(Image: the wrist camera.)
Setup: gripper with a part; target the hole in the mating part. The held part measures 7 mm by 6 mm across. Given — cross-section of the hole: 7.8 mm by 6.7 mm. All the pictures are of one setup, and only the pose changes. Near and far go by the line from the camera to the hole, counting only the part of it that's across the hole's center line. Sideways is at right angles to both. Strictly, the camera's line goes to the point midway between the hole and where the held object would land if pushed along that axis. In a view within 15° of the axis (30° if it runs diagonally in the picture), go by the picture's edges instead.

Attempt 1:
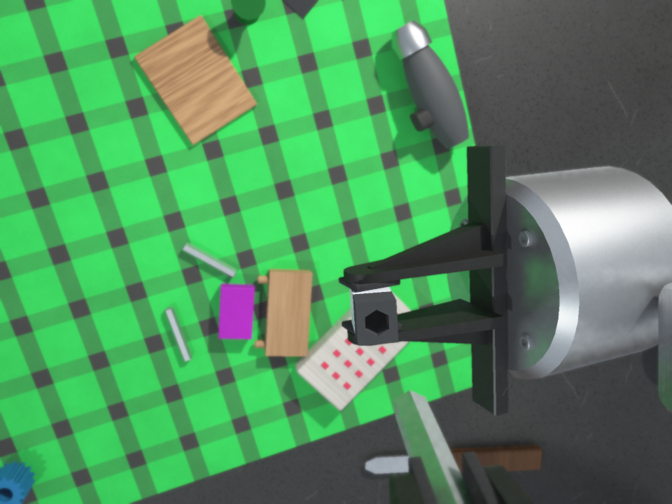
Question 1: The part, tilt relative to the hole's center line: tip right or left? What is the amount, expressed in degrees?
0 degrees

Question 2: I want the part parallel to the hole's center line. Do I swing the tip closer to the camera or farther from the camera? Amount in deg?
0 degrees

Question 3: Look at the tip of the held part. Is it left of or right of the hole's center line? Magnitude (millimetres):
0.0 mm

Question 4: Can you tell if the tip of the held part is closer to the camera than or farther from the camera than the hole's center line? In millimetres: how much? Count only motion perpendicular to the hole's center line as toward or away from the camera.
0.0 mm
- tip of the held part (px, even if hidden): (409, 405)
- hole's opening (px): (377, 323)
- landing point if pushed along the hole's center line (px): (377, 323)

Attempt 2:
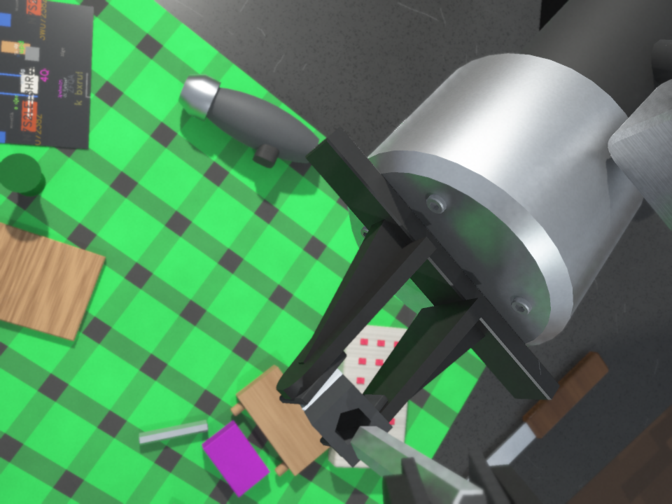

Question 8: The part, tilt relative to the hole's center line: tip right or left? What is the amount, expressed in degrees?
6 degrees left

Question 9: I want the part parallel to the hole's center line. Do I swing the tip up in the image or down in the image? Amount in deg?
5 degrees up

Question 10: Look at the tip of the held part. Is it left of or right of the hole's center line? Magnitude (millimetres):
1.5 mm right

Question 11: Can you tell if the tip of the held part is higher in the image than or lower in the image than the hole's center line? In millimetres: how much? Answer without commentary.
1.7 mm lower
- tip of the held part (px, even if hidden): (366, 441)
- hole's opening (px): (353, 426)
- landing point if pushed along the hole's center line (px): (360, 433)

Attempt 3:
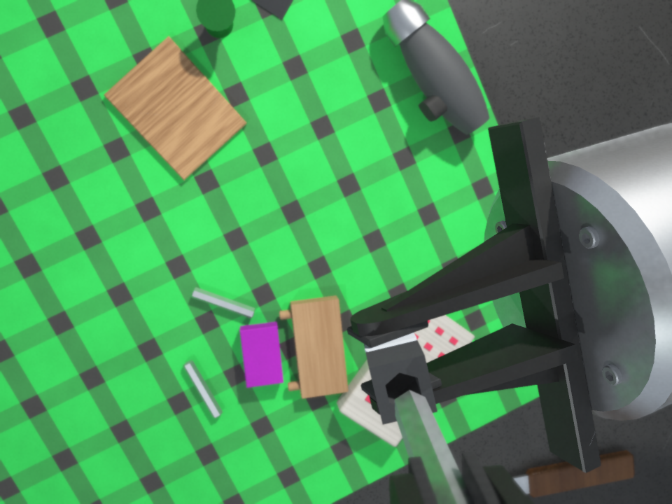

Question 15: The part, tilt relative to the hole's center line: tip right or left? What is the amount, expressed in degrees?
2 degrees left

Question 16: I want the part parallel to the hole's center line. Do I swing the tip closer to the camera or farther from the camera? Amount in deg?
2 degrees farther

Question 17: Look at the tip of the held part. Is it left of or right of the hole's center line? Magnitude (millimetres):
0.2 mm right

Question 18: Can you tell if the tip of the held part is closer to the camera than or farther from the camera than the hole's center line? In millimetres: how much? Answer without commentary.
1.6 mm farther
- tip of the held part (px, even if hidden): (409, 405)
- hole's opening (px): (403, 390)
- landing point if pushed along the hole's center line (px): (406, 396)

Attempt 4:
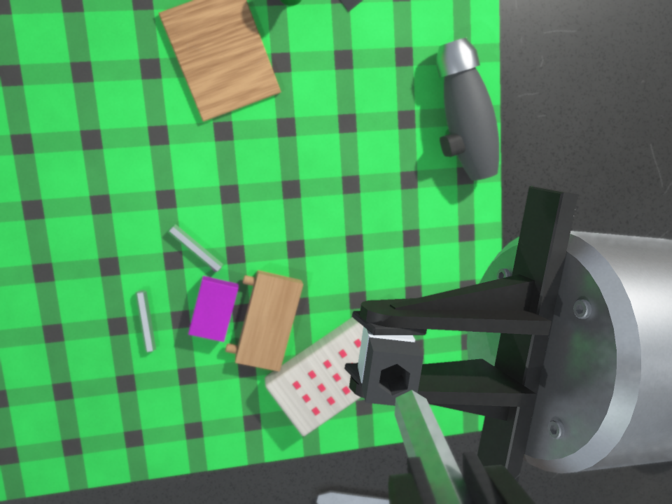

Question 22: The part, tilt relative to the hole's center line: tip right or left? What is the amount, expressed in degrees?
0 degrees

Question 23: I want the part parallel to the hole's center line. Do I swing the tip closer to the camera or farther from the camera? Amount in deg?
0 degrees

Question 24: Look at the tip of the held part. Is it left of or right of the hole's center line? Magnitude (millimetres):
1.2 mm right

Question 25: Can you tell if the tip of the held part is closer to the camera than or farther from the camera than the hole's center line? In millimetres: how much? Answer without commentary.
2.2 mm closer
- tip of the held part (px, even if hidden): (409, 405)
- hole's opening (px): (394, 379)
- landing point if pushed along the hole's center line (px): (396, 369)

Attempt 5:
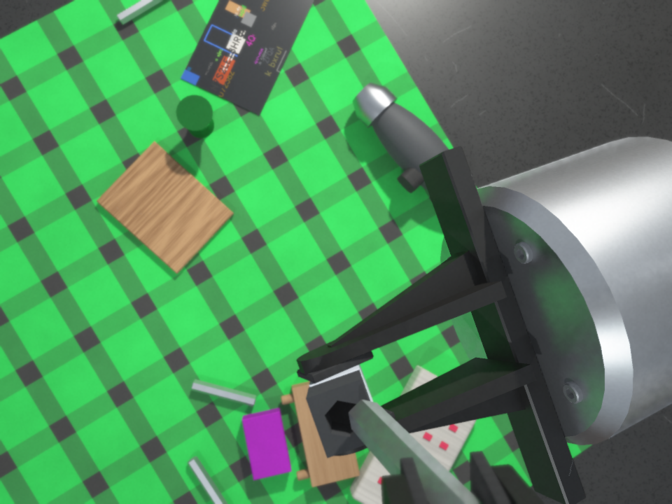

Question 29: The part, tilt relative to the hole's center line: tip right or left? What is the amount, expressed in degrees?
20 degrees left

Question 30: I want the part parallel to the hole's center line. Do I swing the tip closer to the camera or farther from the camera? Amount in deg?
10 degrees farther

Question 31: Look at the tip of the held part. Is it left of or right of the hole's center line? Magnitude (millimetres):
3.9 mm right

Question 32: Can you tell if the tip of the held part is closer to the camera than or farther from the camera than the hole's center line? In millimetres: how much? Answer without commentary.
1.2 mm closer
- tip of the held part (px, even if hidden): (363, 414)
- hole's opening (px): (343, 418)
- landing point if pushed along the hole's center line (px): (363, 411)

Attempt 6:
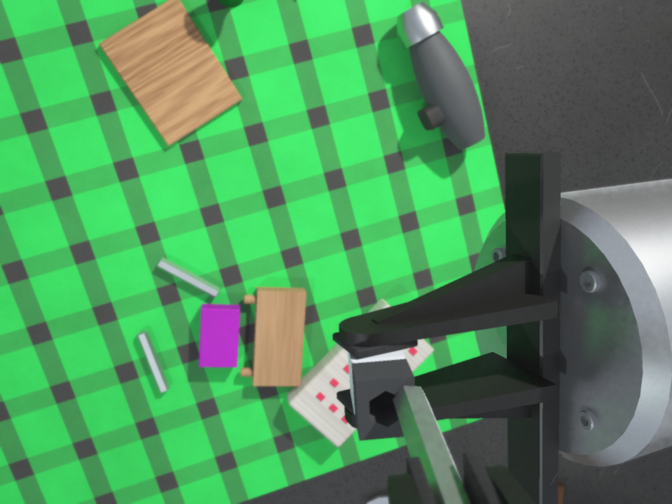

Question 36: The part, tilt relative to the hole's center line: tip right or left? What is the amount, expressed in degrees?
1 degree right

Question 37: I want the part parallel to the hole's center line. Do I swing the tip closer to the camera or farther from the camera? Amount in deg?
3 degrees farther

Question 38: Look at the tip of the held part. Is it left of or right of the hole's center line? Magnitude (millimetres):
5.0 mm right

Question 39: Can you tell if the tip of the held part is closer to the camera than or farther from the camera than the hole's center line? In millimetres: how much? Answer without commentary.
0.5 mm closer
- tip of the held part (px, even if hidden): (410, 399)
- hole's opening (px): (386, 409)
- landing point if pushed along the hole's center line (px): (409, 398)

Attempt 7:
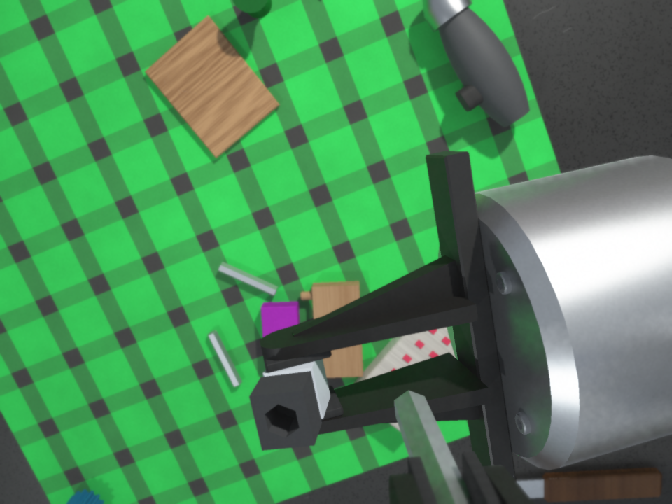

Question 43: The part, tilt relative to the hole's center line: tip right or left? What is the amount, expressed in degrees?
10 degrees left

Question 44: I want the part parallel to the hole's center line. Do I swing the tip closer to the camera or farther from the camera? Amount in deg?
5 degrees closer

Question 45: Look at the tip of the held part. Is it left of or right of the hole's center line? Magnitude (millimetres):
24.2 mm right

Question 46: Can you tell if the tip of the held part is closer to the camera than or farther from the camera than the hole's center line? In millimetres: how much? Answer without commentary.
12.2 mm closer
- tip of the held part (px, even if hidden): (409, 405)
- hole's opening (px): (281, 421)
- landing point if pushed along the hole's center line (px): (409, 401)

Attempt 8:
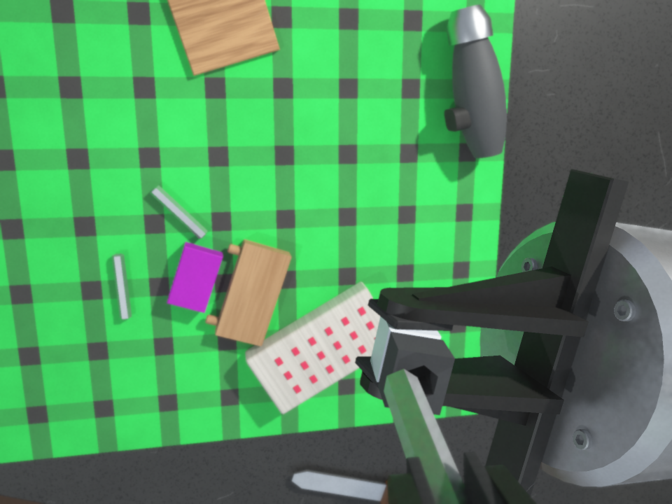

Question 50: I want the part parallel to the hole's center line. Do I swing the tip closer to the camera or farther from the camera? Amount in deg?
8 degrees farther

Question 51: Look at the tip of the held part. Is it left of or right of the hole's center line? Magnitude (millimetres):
3.5 mm left

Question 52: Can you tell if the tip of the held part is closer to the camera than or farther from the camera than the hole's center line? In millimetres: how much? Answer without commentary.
2.9 mm closer
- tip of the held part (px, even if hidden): (400, 383)
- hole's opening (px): (419, 383)
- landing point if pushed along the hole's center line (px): (398, 377)
